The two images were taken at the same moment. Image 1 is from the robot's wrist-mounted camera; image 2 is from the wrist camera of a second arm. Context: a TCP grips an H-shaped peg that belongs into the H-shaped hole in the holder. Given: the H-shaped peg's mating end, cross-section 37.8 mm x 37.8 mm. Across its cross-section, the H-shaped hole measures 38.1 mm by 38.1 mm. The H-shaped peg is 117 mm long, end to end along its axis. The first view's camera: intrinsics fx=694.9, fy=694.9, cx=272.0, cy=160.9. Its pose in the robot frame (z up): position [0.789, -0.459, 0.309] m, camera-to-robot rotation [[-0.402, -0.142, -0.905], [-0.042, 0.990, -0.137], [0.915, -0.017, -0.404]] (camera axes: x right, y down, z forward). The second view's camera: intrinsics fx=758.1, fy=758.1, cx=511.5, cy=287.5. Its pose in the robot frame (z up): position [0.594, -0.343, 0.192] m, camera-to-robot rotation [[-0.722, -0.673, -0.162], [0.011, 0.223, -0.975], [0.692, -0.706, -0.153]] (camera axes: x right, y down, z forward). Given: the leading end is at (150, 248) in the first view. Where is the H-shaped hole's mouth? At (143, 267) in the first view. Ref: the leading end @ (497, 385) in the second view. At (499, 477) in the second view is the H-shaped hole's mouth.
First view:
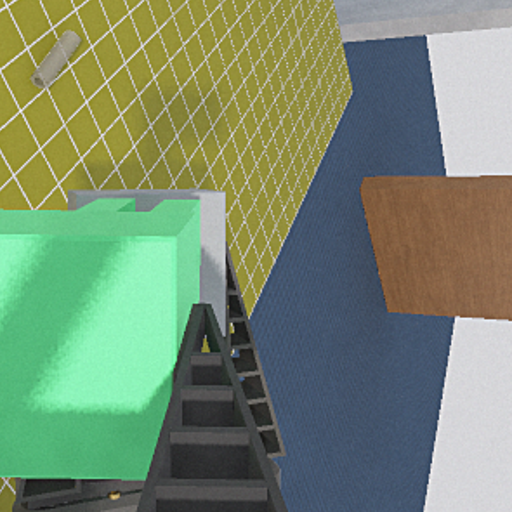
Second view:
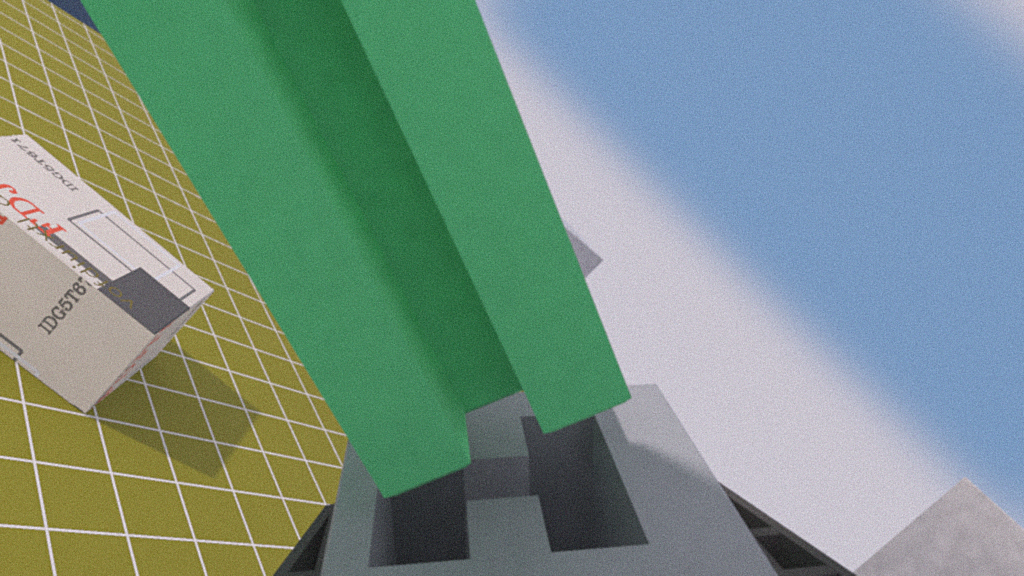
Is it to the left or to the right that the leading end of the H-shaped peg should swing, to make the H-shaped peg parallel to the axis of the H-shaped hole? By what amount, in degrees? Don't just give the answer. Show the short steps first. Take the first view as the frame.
Leading end at (150, 248)
50 mm back along its center line: (121, 281)
If it were straight, that would be at (181, 266)
The difference has a component of 58.2 px to the left
At about 3.23 px/mm, that's 58.2 / 3.23 = 18.0 mm
Its back end leans asin(18.0 / 50) = 21° that way, so its leading end points to the right
So: left, 21°
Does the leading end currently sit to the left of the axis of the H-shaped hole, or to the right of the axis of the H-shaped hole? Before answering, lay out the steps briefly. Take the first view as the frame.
Leading end at (150, 248), H-shaped hole at (143, 267)
Gap along the axis ≈ 11.7 mm
Pushed straight in, it lands at (144, 244)
Its miss has a component of 1.8 px to the right
Scale that way ≈ 2.54 px/mm
Offset = 1.8 / 2.54 = 0.7 mm
So: right
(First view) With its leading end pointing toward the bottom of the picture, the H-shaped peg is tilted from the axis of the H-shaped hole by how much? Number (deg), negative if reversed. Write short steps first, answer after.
Leading end at (150, 248)
50 mm back along its center line: (121, 281)
If it were straight, that would be at (181, 266)
The difference has a component of 13.4 px toward the bottom of the picture
At about 3.24 px/mm, that's 13.4 / 3.24 = 4.1 mm
Its back end leans asin(4.1 / 50) = 5° that way, so its leading end points toward the top of the picture
So: -5
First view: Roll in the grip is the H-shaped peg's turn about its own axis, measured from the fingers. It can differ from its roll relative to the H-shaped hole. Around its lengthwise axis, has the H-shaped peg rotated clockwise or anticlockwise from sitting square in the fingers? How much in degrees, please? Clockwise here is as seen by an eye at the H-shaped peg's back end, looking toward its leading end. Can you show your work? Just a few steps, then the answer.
Across its leading end, its midline runs from (103, 247) to (197, 248)
Square in the fingers, that would run from (103, 247) to (197, 248)
So it's rolled about 0°
So: 0°
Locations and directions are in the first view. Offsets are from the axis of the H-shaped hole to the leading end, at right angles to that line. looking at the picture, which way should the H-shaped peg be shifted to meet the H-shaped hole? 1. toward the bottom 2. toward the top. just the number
1
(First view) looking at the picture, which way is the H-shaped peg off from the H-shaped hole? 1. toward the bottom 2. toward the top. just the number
2
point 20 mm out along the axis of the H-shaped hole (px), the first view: (153, 274)
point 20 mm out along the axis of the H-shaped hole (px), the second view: (495, 361)
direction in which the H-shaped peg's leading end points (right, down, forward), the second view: [0.37, 0.83, 0.41]
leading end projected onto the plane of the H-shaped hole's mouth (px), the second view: (498, 448)
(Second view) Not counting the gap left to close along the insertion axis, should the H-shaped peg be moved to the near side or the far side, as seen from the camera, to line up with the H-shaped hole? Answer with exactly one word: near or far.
near
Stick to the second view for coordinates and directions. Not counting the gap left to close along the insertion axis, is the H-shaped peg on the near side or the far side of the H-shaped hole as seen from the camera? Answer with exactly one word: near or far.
far
